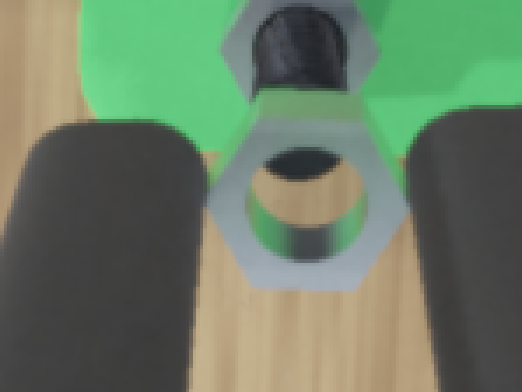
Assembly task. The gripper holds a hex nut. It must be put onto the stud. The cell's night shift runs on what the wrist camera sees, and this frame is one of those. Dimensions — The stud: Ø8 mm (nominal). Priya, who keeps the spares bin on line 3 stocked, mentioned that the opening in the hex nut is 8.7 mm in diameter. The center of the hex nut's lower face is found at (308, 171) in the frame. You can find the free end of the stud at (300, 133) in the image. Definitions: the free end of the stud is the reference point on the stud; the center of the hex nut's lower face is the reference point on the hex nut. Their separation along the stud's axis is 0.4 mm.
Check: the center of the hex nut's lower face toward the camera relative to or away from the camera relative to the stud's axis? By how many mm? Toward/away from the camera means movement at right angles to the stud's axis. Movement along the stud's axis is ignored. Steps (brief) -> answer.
Leading end at (308, 171), stud at (300, 133)
Gap along the axis ≈ 0.4 mm
Pushed straight on, it lands at (308, 169)
Its miss has a component of 35.7 px away from the camera
Scale that way ≈ 12.77 px/mm
Offset = 35.7 / 12.77 = 2.8 mm
So: 2.8 mm away
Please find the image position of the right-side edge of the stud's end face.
(351, 133)
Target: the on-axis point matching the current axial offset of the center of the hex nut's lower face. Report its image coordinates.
(300, 135)
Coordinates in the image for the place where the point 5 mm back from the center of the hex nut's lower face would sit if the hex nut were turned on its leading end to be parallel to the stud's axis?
(308, 193)
